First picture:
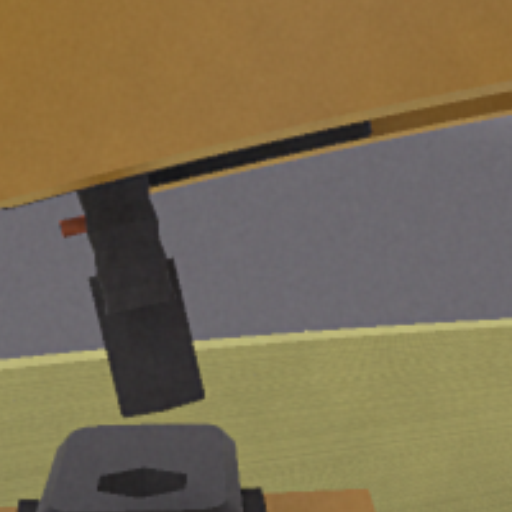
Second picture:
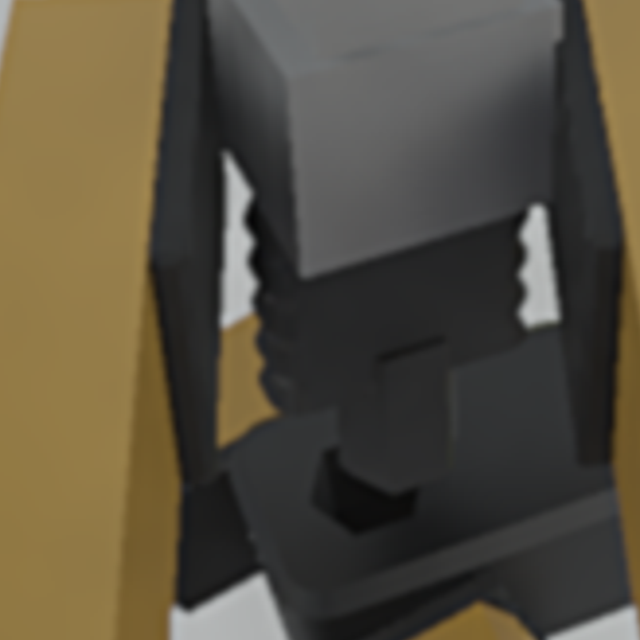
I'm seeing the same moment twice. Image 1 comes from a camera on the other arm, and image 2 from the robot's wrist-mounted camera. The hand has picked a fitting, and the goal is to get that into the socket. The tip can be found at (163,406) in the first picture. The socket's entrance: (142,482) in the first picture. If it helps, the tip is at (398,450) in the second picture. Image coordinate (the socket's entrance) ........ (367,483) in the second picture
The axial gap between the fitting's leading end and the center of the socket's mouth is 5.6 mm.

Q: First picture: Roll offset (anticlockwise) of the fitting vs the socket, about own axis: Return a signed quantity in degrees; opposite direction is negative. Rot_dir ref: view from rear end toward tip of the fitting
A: 5

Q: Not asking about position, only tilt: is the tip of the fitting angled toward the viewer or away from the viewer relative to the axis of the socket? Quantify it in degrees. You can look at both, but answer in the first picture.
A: toward, 9 deg

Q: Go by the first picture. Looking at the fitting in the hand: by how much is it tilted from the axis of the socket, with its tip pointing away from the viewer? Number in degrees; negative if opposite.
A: -9

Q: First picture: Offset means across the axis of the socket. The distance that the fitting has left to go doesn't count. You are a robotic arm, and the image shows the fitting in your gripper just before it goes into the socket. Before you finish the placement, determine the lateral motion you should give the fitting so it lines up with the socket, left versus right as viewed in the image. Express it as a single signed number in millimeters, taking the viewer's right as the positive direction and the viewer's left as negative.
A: -1.9 mm

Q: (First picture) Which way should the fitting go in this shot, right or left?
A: It should go left.

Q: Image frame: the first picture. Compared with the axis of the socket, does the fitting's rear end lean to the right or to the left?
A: left

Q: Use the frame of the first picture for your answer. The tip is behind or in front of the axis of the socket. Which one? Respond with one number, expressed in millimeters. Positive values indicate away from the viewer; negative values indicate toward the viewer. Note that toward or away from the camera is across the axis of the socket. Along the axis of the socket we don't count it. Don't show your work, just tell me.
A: 2.1

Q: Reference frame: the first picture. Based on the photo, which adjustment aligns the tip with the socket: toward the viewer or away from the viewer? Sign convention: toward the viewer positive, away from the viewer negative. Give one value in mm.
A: 2.1
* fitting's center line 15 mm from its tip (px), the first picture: (120,223)
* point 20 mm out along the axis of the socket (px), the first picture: (133,232)
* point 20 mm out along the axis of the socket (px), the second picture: (329,313)
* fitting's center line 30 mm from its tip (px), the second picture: (382,61)
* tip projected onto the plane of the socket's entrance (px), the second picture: (406,494)
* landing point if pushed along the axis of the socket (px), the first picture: (165,473)

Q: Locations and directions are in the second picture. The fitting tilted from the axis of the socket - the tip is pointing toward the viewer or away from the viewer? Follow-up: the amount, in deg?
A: toward, 13 deg

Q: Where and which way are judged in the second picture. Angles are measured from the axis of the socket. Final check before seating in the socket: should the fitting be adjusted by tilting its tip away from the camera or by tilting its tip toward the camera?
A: It should be adjusted by tilting its tip 13° away from the camera.
